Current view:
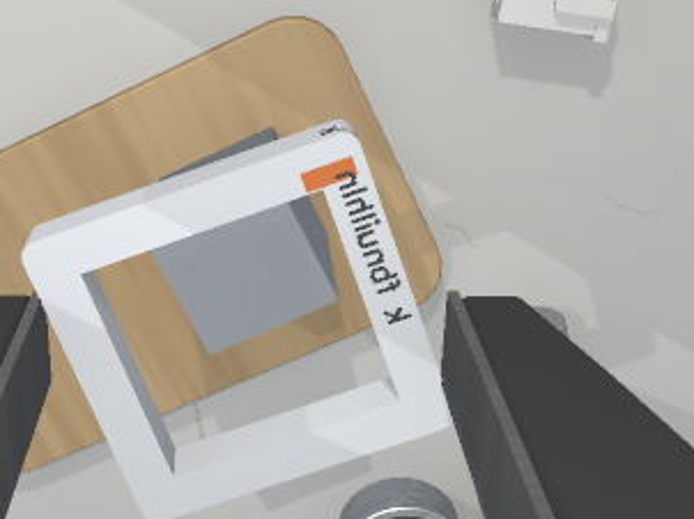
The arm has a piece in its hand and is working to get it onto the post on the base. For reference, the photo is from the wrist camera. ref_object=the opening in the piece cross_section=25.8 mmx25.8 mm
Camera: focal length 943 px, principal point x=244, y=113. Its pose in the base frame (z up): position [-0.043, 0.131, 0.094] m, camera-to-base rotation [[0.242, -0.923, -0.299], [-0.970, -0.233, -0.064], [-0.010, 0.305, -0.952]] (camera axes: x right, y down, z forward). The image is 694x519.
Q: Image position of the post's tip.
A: x=242, y=270
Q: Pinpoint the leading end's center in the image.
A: x=243, y=316
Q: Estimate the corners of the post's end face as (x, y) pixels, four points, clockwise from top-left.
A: x=143, y=239, x=276, y=179, x=338, y=300, x=210, y=355
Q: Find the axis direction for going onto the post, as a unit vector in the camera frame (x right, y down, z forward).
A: [0.01, -0.31, 0.95]
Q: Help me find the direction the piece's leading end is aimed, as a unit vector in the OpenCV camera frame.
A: [-0.03, -0.28, 0.96]
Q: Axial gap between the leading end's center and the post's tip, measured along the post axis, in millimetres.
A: 29 mm
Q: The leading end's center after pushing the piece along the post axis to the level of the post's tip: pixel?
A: x=245, y=208
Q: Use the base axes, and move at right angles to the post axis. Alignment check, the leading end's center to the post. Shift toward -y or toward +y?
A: -y
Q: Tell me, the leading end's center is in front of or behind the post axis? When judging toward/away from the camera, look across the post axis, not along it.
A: In front
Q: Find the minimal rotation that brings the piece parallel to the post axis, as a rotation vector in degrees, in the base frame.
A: [-2, -2, 0]
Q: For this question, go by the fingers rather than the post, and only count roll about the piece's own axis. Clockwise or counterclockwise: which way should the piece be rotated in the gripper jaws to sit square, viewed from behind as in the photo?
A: Clockwise
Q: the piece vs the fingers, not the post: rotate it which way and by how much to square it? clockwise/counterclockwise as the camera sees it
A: clockwise, 20°
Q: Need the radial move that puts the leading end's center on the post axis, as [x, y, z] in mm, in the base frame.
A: [-9.4, -1.8, 0.0]
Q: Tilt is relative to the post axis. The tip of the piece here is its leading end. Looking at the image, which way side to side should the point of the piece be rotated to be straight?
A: Right
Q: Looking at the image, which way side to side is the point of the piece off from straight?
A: Left
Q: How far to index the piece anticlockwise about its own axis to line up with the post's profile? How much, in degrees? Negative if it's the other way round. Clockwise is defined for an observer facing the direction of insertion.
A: 6
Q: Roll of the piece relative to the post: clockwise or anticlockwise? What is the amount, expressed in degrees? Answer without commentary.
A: 6° clockwise
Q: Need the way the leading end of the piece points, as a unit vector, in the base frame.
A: [-0.03, 0.04, -1.00]
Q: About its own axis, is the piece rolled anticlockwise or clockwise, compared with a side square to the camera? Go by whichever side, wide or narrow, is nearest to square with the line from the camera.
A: Anticlockwise
